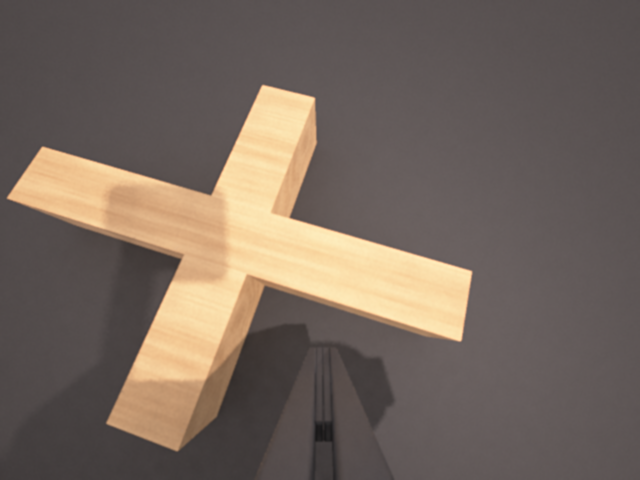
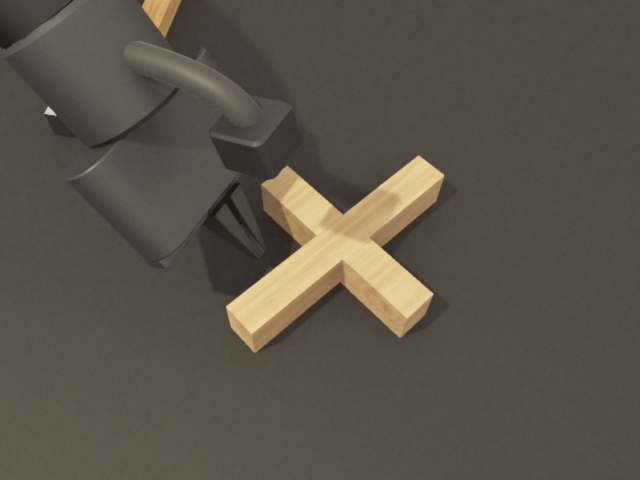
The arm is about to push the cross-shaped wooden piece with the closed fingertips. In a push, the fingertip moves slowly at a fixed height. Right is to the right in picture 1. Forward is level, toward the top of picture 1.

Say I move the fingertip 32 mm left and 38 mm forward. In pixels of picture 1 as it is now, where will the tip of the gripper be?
(236, 243)

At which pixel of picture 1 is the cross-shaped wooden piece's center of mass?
(240, 244)

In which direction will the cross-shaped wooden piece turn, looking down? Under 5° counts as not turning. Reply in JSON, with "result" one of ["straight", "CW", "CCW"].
{"result": "straight"}

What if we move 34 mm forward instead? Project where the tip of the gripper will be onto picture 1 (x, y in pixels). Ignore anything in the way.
(322, 253)

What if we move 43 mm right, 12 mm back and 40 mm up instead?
(568, 451)
